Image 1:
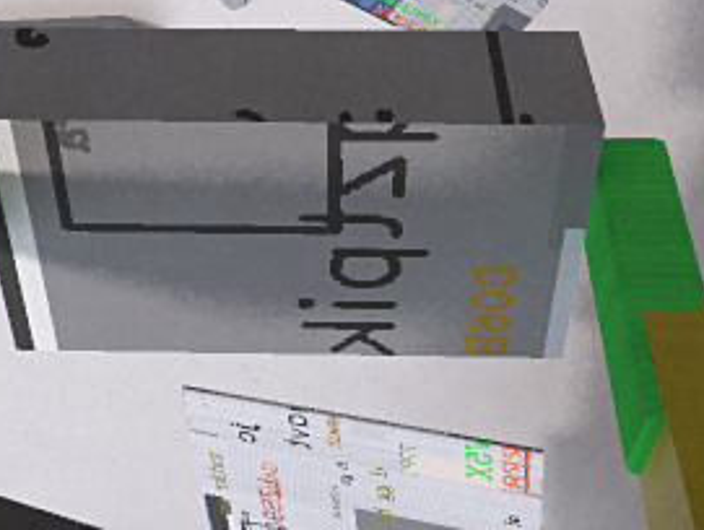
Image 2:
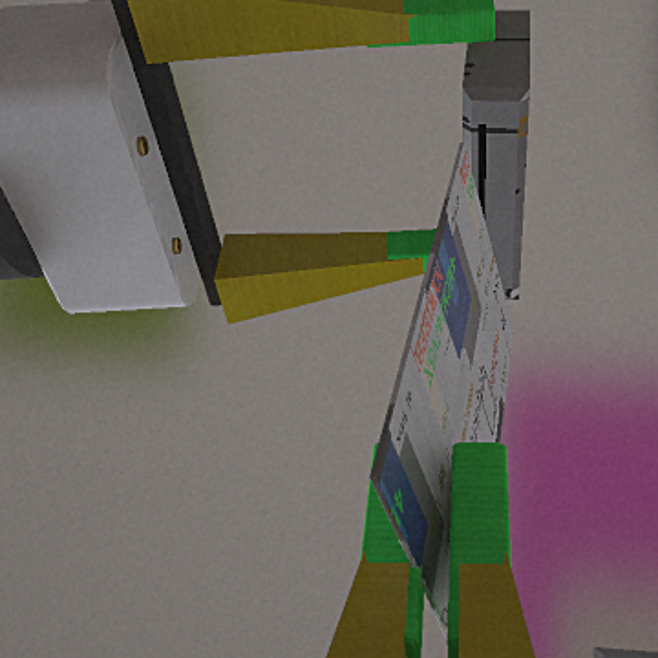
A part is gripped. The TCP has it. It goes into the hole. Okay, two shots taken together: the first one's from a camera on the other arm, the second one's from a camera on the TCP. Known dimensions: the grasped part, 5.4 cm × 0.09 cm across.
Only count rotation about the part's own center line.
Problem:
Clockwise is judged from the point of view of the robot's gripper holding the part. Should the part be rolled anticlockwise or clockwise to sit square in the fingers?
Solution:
clockwise

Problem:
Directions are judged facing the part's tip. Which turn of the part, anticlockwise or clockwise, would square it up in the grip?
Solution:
anticlockwise

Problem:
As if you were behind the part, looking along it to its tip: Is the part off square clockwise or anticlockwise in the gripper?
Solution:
anticlockwise
